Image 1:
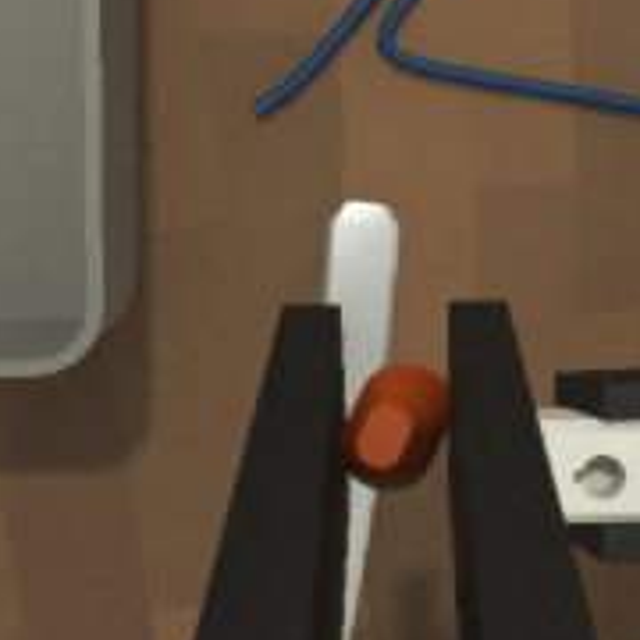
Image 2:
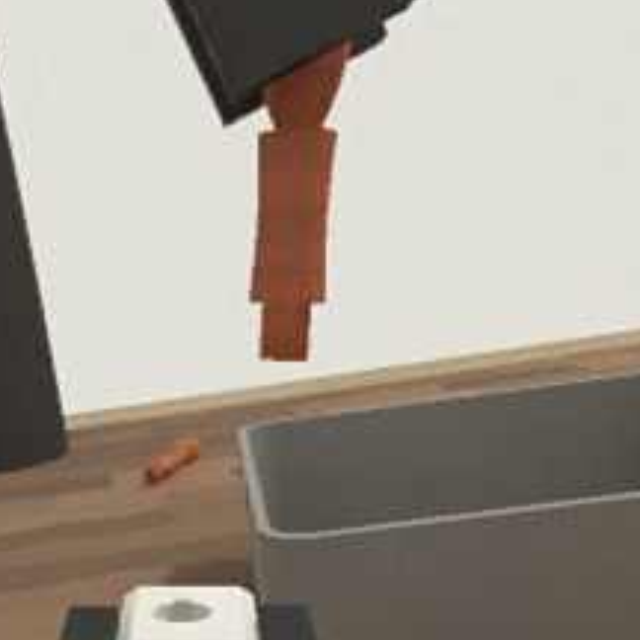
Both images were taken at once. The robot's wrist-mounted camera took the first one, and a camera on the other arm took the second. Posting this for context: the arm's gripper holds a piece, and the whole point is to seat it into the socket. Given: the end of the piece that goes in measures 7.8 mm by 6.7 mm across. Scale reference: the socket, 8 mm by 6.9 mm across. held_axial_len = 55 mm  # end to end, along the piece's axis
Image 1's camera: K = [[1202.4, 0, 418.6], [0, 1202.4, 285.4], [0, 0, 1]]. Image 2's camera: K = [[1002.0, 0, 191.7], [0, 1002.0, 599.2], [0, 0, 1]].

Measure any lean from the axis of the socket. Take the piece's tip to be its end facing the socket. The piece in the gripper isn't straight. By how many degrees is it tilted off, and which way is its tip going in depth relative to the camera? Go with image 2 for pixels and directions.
9°, tip toward the camera

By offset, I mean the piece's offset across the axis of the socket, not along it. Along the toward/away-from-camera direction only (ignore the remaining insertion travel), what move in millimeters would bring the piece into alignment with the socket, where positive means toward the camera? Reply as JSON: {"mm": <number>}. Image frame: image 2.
{"mm": 31}

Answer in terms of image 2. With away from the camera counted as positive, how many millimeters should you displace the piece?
-31 mm

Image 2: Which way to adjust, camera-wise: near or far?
Near.

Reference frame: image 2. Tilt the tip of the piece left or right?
Right

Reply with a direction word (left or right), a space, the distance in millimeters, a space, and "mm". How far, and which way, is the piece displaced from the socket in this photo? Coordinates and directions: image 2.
right 13 mm

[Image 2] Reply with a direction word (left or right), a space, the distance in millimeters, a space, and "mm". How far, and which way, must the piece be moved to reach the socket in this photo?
left 13 mm

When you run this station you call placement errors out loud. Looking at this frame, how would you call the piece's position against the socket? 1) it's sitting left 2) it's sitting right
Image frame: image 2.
2
